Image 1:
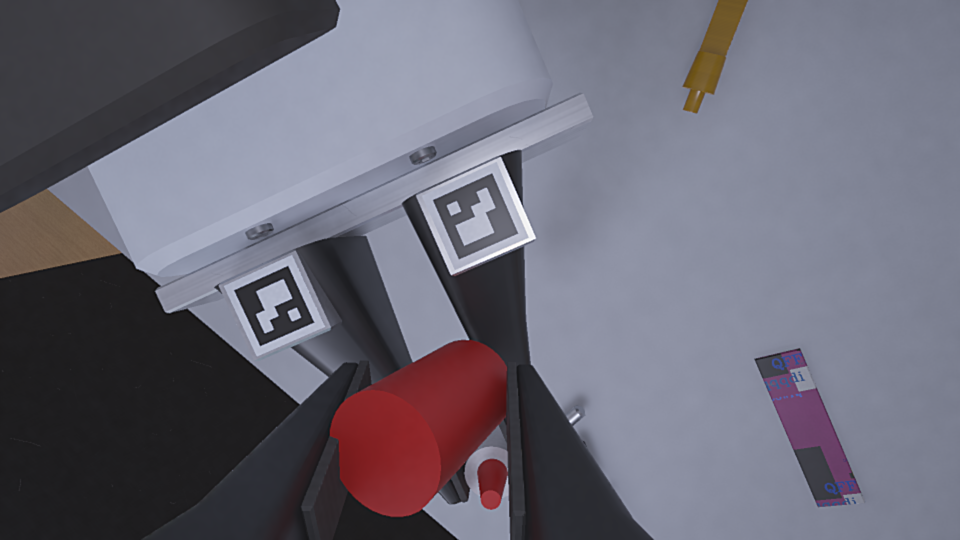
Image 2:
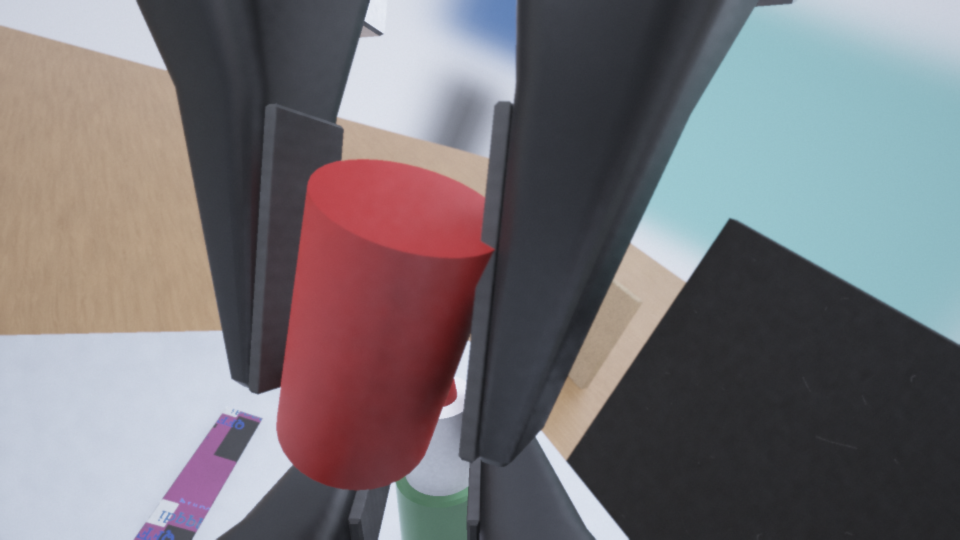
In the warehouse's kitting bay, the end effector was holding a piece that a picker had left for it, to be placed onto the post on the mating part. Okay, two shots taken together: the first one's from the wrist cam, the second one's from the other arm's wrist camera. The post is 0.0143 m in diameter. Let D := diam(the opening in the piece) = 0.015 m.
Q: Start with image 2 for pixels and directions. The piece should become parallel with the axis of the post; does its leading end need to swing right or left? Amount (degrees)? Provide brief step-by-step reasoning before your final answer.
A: Leading end at [356, 423]
30 mm back along its center line: [412, 205]
If it were straight, that would be at [322, 178]
The difference has a component of 88.4 px right
At about 10.72 px/mm, that's 88.4 / 10.72 = 8.2 mm
Its back end leans asin(8.2 / 30) = 16° that way, so its leading end points left
Final answer: right, 16°
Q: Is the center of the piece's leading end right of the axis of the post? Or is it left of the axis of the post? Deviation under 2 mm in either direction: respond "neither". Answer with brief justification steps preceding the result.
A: Leading end at [356, 423], post at [434, 342]
Gap along the axis ≈ 4.0 mm
Pushed straight on, it lands at [360, 448]
Its miss has a component of 81.8 px left
Scale that way ≈ 6.86 px/mm
Offset = 81.8 / 6.86 = 11.9 mm
Final answer: left
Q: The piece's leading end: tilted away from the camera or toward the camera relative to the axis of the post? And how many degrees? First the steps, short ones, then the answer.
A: If it were straight, the piece would be seen about 51° from end-on
It's seen about 41° from end-on
Its back end leans 51 - 41 = 10° toward the camera, so its leading end points away from the camera
Final answer: away, 10°
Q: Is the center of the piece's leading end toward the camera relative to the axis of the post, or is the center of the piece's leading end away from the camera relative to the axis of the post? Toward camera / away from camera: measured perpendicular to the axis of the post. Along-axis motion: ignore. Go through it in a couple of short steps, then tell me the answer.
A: Image 2: leading end at [356, 423], post at [434, 342]
Image 1: leading end at [469, 385], post at [490, 500]
Let g be the gap along the axis, d the offset away from image 2's camera, and s the offset to the right in image 2
s ≈ -11.9 mm
In image 2 it looks -9.1 mm out along the axis: 0.86 g + 0.51 d + 0.04 s = -9.1
In image 1 it looks -5.6 mm across the axis (right is positive): 0.63 d - 0.78 s = -5.6
Solving: g = 4.0 mm, d = -23.6 mm
Final answer: toward
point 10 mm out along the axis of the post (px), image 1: [489, 529]
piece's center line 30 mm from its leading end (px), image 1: [383, 452]
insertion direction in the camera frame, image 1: [0.06, -0.11, 0.99]
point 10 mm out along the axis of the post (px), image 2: [431, 289]
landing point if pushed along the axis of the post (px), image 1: [470, 378]
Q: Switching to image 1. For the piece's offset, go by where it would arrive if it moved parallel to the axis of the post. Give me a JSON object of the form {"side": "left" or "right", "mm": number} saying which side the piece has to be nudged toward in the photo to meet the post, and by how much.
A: {"side": "right", "mm": 7.1}
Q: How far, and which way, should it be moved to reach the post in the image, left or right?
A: 7.1 mm right
